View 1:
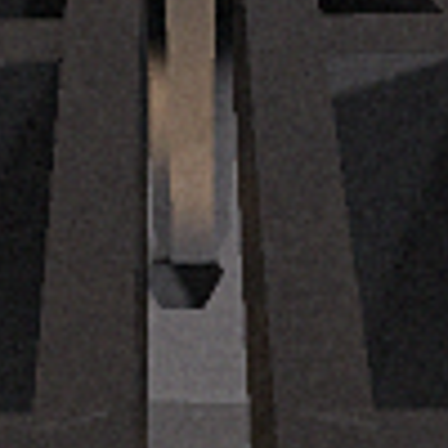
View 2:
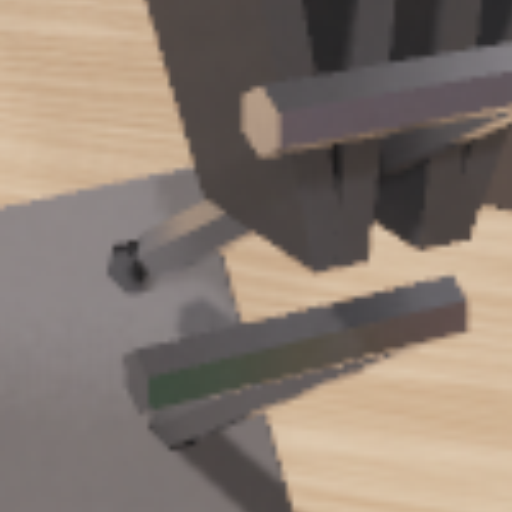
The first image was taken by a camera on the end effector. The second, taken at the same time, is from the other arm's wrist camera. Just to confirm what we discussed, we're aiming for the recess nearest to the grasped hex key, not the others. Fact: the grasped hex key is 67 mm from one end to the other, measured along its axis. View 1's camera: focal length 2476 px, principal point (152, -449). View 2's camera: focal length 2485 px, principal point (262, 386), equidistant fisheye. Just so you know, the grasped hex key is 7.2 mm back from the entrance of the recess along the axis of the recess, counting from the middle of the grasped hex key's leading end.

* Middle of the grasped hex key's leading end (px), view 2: (158, 253)
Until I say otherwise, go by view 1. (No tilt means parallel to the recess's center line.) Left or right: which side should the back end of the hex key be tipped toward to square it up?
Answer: Right
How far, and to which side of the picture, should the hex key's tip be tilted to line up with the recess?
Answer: 7° to the left
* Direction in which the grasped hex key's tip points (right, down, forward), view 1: [0.02, 0.60, 0.80]
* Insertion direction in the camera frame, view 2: [-0.34, 0.15, 0.93]
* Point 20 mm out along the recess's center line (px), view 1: (217, 158)
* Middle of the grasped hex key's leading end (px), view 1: (192, 231)
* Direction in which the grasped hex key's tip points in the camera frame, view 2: [-0.45, 0.15, 0.88]
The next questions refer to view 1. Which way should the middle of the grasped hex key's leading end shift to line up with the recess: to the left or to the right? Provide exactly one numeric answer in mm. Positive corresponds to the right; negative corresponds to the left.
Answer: 0.1
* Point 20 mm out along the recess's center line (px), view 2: (201, 223)
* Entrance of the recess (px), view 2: (134, 267)
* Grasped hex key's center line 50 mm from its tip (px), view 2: (434, 121)
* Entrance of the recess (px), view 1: (181, 271)
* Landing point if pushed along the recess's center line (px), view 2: (136, 268)
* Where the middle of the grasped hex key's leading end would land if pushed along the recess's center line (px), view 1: (179, 269)
